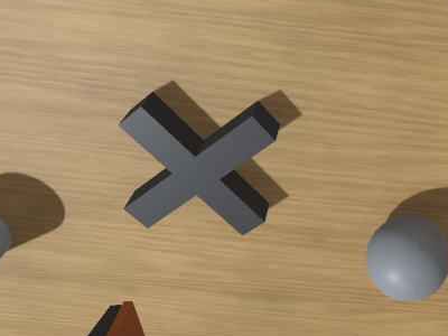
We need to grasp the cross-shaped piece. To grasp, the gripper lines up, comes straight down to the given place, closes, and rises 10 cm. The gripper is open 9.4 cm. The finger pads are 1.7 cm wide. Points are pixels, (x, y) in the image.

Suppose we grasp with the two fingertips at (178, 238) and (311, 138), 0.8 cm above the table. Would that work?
Yes.
